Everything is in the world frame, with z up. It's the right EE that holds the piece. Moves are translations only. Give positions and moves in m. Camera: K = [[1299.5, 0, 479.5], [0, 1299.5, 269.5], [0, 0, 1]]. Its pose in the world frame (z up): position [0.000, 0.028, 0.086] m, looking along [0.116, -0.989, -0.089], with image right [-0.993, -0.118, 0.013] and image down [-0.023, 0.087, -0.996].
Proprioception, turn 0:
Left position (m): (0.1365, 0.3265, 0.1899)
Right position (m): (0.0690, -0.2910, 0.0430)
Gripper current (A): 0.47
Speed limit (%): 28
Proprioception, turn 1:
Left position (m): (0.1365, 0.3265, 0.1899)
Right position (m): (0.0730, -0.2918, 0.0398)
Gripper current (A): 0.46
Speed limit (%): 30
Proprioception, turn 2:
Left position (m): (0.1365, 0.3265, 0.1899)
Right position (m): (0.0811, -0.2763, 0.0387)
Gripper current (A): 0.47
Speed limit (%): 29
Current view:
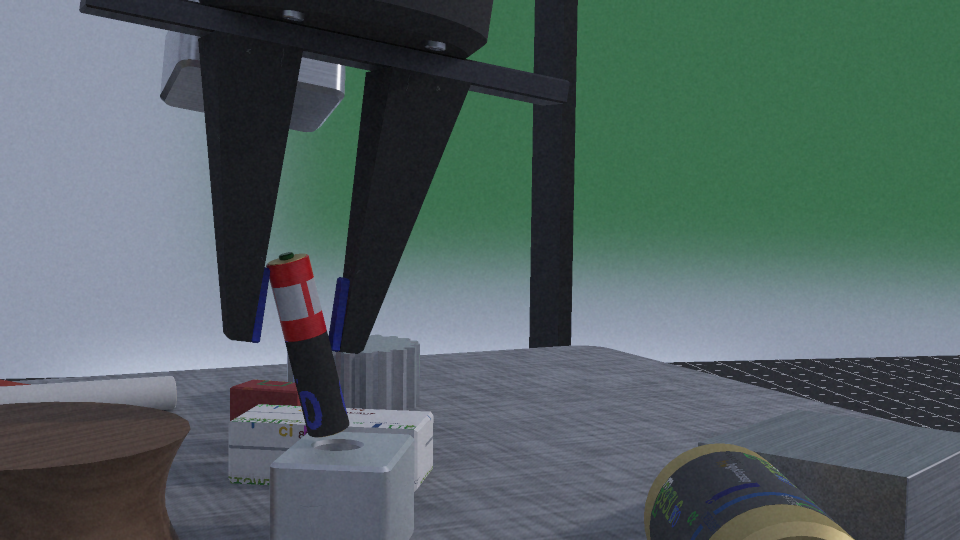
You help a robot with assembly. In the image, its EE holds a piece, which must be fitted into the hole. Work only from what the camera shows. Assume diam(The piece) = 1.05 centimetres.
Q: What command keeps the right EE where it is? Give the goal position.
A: (0.0811, -0.2763, 0.0387)
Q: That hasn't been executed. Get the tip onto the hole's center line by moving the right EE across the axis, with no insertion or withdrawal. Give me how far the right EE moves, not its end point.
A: (-0.0023, 0.0011, 0.0000)
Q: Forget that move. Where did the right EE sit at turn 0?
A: (0.0690, -0.2910, 0.0430)
